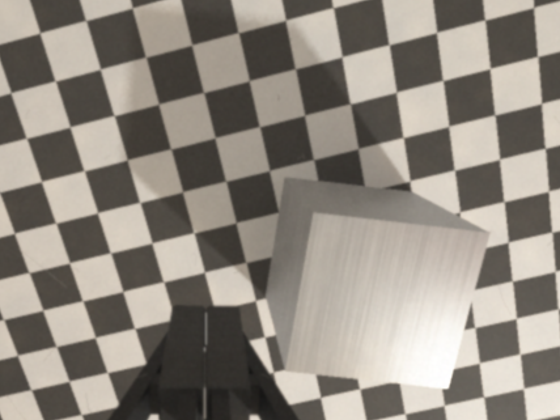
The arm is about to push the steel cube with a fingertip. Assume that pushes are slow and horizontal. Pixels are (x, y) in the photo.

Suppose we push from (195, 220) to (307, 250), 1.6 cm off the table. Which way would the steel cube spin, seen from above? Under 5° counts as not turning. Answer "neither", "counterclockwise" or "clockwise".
neither
